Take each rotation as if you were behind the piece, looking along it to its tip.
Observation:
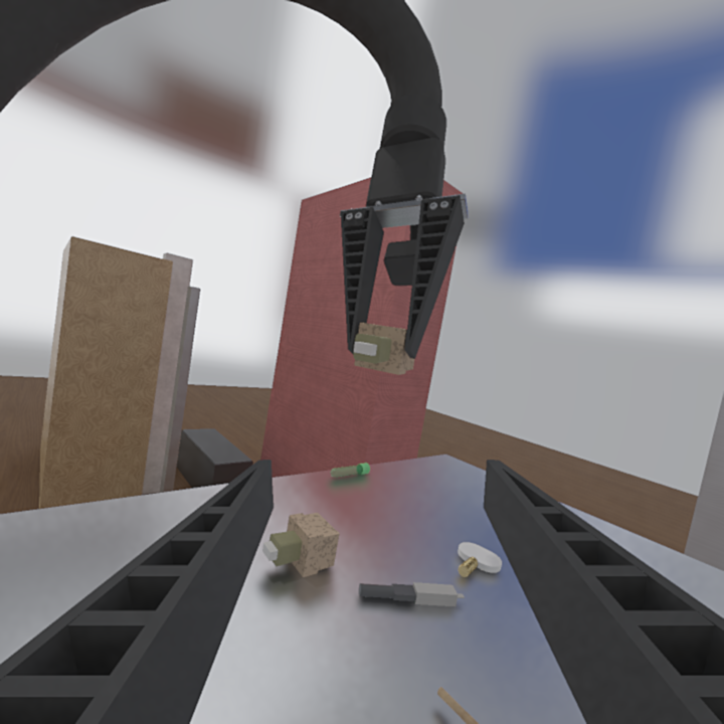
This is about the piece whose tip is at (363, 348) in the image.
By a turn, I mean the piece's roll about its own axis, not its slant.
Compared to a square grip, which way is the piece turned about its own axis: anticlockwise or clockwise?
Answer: Anticlockwise
